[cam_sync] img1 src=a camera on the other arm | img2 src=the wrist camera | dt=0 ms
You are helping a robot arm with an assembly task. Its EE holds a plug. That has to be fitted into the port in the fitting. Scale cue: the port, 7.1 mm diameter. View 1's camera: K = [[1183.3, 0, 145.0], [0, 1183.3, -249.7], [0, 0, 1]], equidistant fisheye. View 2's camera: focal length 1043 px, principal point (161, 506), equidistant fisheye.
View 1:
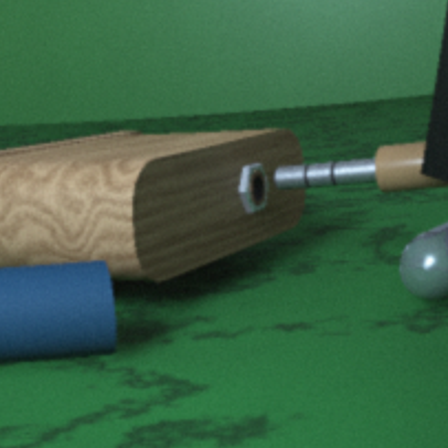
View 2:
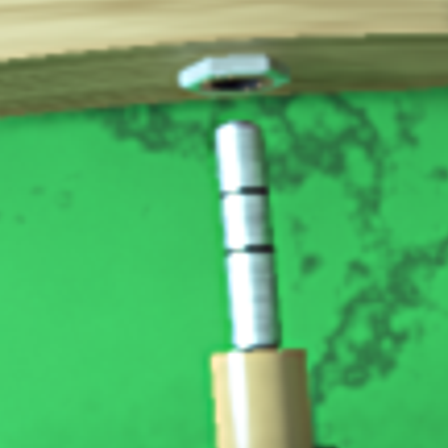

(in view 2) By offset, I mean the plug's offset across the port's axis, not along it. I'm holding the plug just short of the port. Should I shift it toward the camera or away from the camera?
I should shift it away from the camera.

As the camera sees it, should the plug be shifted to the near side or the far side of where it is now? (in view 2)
the far side

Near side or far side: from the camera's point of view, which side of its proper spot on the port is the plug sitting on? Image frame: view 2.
Near side

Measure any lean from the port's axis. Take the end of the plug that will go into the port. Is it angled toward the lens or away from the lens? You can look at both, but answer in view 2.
Away from the lens

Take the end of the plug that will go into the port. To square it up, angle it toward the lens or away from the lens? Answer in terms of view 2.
Toward the lens

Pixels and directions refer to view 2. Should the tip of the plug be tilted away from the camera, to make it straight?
No
